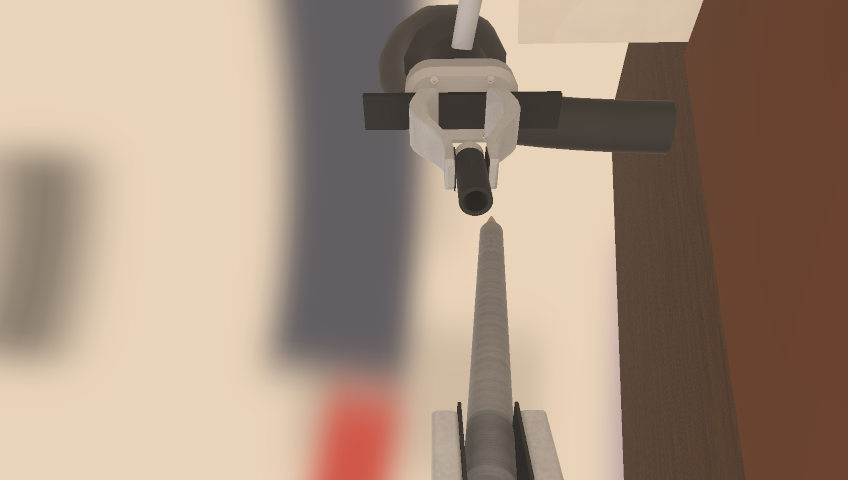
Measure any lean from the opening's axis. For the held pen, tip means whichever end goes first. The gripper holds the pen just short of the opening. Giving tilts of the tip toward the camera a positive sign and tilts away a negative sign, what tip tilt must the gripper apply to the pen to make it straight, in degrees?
+16.7°

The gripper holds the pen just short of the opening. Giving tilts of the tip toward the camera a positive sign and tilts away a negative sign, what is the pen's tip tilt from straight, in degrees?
-16.7°

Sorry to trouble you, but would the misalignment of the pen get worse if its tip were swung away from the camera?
Yes

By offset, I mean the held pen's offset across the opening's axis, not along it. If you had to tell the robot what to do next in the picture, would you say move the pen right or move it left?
I'd say move it left.

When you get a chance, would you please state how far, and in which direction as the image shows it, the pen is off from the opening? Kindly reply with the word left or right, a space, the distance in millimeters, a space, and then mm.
right 5.4 mm

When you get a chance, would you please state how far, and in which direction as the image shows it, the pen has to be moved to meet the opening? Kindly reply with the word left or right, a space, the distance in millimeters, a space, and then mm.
left 5.4 mm

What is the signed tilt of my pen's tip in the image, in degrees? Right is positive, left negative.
3.8°

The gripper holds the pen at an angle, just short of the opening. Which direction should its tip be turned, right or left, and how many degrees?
Left, 3.8 degrees

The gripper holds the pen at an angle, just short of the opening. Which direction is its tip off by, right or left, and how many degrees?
Right, 3.8 degrees
